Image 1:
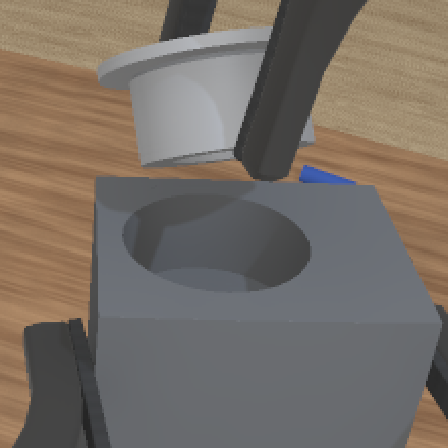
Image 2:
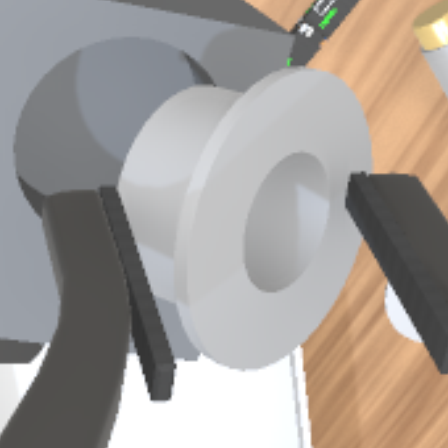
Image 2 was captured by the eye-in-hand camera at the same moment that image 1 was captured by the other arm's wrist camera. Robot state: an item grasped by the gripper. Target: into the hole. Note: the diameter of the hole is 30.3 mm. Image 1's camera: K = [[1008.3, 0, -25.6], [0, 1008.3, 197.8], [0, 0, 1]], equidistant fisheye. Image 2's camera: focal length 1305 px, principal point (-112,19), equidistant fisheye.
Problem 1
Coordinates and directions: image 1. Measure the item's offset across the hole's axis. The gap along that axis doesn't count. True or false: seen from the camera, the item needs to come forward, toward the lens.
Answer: True
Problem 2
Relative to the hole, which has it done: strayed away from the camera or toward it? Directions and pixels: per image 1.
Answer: away
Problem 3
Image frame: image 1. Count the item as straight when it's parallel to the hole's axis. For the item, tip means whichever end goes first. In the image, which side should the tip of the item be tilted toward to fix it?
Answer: Left
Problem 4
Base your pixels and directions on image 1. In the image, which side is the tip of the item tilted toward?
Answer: Right
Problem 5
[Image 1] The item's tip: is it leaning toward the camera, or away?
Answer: toward
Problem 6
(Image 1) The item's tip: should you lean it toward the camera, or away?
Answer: away
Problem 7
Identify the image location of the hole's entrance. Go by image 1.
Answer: (217,239)
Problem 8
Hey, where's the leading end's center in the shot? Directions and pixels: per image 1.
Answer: (227,154)
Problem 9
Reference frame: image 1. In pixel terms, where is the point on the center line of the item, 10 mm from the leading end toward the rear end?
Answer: (219,93)
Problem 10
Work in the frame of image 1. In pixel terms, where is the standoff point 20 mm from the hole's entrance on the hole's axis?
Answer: (229,124)
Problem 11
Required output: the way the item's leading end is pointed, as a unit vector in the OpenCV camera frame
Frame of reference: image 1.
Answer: [0.12, 0.99, -0.06]
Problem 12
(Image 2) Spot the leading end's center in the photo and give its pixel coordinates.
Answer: (188,191)
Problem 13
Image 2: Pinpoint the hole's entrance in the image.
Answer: (122,144)
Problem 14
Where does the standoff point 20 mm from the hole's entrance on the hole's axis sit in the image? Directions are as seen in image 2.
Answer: (162,198)
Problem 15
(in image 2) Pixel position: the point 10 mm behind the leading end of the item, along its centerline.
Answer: (248,210)
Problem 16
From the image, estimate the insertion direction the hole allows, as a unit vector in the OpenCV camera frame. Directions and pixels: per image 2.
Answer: [-0.08, -0.25, 0.97]
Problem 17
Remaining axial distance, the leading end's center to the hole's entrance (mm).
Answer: 11.8 mm
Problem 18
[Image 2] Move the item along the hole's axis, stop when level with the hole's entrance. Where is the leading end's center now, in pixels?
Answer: (163,160)
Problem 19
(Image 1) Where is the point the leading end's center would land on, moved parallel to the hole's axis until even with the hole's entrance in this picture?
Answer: (220,219)
